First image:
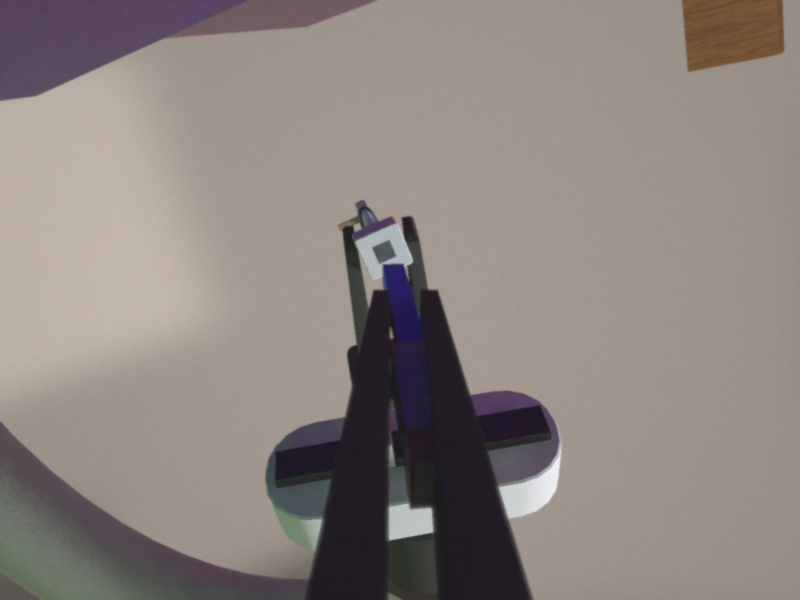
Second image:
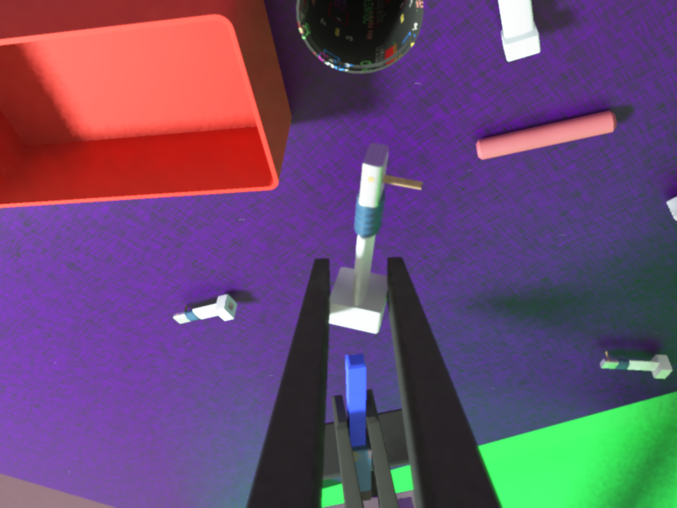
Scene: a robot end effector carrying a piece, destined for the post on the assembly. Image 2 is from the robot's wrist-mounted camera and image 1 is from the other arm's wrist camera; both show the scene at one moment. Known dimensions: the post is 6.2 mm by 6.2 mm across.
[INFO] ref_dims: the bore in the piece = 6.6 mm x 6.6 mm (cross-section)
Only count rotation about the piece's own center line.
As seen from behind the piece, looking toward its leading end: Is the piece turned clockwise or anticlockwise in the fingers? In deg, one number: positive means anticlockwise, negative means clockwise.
-13.7
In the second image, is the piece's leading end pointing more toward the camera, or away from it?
Away
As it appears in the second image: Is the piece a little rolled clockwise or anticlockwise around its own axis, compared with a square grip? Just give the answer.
Clockwise
